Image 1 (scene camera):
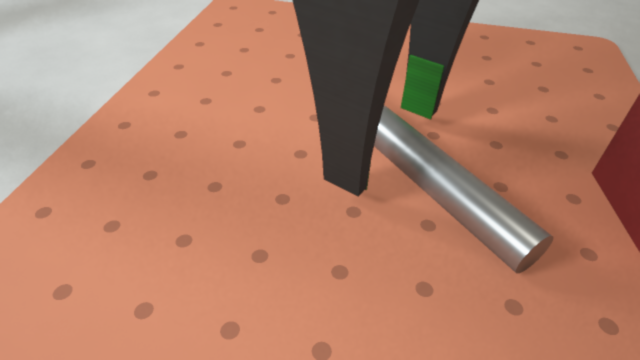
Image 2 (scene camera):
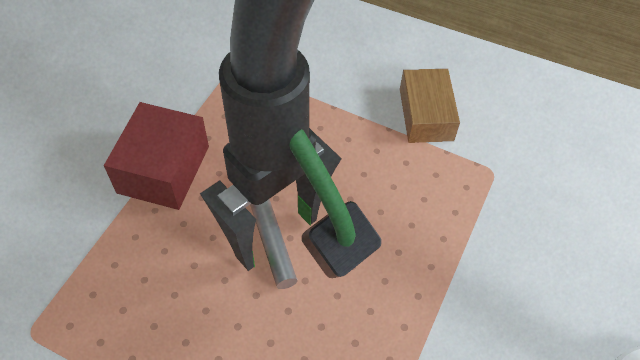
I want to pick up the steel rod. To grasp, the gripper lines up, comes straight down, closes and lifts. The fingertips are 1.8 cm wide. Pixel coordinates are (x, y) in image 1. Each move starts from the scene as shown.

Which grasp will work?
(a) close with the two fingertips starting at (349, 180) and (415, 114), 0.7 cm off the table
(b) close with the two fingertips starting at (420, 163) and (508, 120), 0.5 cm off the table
(a)
